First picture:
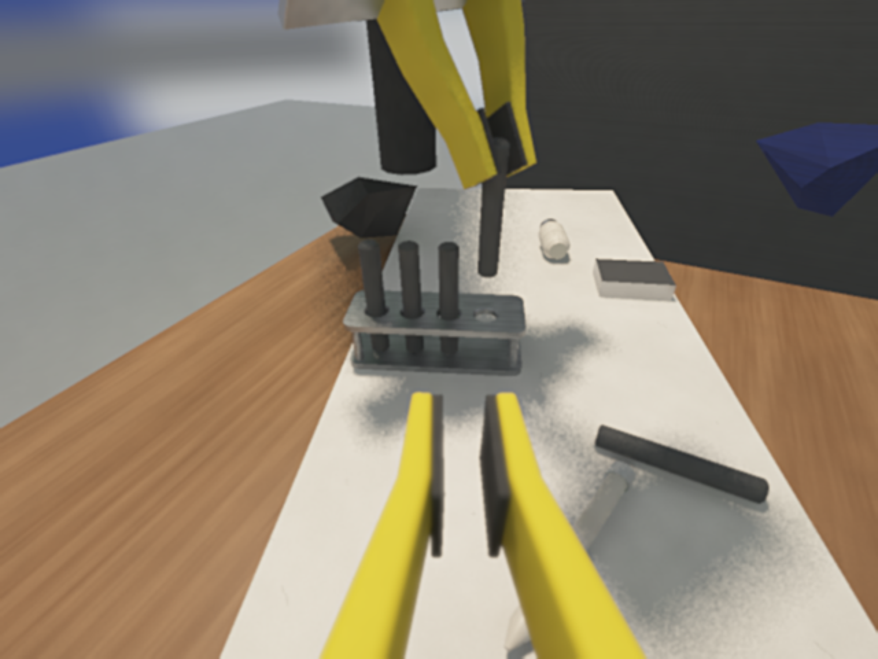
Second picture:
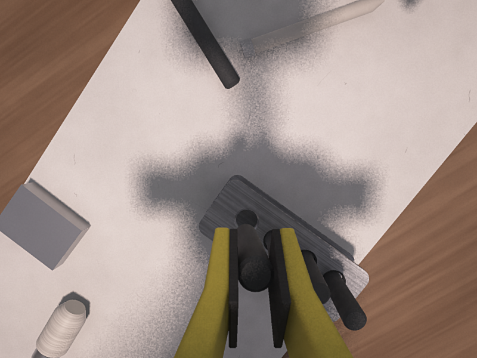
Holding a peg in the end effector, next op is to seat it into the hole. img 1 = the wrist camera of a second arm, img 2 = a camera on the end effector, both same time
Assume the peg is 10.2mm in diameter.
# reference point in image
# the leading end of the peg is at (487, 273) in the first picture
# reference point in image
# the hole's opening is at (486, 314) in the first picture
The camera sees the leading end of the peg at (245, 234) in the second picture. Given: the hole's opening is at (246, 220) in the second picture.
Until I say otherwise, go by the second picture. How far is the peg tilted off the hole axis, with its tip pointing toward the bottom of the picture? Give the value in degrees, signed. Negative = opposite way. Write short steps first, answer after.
Tip at (245, 234)
50 mm back along its center line: (252, 261)
If it were straight, that would be at (242, 278)
The difference has a component of 16.9 px toward the top of the picture
At about 3.01 px/mm, that's 16.9 / 3.01 = 5.6 mm
Its back end leans asin(5.6 / 50) = 6° that way, so its tip points toward the bottom of the picture
Answer: 6
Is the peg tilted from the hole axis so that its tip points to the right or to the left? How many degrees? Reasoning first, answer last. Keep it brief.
Tip at (245, 234)
50 mm back along its center line: (252, 261)
If it were straight, that would be at (242, 278)
The difference has a component of 9.9 px to the right
At about 3.14 px/mm, that's 9.9 / 3.14 = 3.2 mm
Its back end leans asin(3.2 / 50) = 4° that way, so its tip points to the left
Answer: 4 deg left
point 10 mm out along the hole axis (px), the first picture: (486, 298)
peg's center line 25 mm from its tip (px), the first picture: (490, 228)
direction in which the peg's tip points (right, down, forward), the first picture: [0.02, 0.72, 0.69]
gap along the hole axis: 24.1 mm
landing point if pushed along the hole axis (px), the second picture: (246, 221)
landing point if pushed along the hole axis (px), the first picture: (485, 313)
